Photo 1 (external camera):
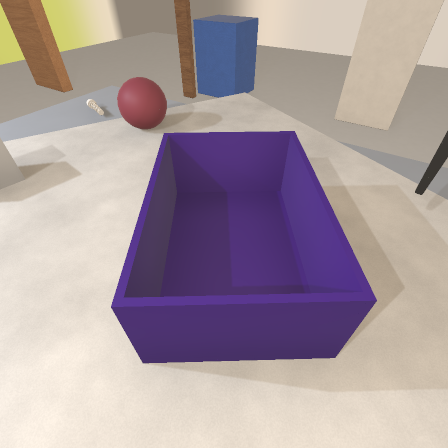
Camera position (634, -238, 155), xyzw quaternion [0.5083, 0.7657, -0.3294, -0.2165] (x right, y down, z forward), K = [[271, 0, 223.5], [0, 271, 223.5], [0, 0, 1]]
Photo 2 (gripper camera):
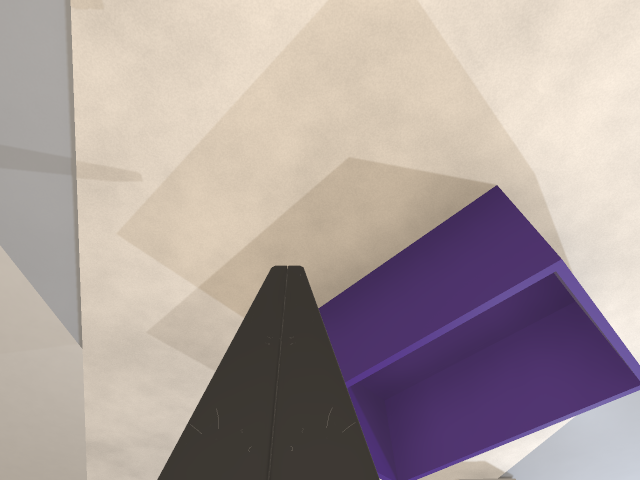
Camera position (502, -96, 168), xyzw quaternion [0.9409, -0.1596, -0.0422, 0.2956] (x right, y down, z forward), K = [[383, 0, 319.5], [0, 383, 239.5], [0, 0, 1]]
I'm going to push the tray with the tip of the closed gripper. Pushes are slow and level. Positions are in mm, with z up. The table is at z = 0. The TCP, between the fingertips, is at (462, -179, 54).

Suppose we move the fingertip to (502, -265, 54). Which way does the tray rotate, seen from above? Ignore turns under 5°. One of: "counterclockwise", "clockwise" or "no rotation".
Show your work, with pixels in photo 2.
The push goes from (287, 269) to (431, 377).
In photo 2, it goes mostly right.
The center of mass is at (437, 344). Projected to the push's height, it's at (454, 395).
The push's line passes through the center of mass.
Pushing right, through the center of mass, slides it with almost no turn.
Answer: no rotation

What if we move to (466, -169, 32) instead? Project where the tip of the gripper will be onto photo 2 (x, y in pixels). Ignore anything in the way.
(291, 213)

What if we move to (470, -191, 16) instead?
(317, 231)

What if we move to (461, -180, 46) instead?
(288, 256)

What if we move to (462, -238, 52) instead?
(334, 358)
